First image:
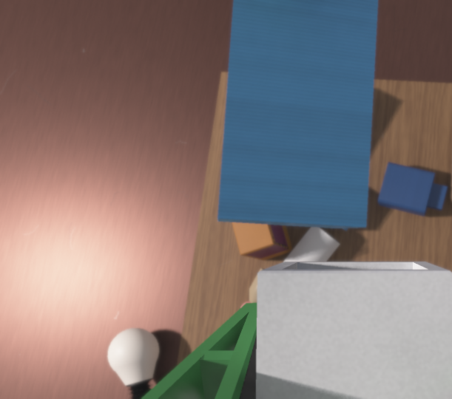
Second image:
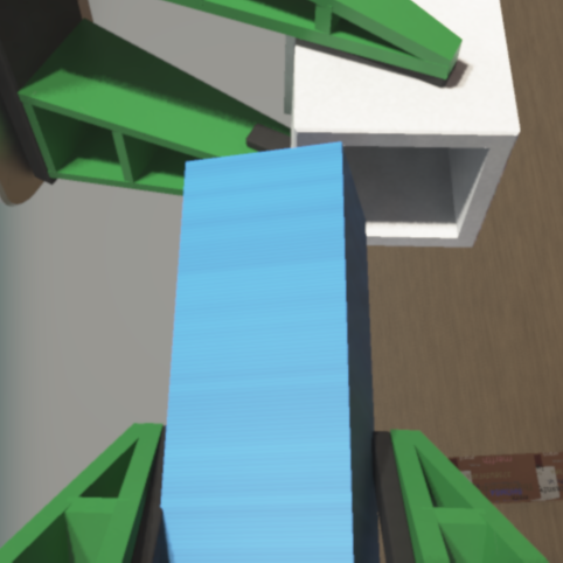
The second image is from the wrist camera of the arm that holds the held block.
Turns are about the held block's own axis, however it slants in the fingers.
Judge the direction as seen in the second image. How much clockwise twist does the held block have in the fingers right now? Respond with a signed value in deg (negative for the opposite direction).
-14

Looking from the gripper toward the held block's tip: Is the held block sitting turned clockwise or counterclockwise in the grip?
Counterclockwise

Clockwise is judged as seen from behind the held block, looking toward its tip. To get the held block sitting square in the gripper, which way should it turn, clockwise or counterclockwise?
Clockwise

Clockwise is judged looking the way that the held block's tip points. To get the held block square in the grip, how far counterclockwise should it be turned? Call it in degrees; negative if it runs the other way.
-14
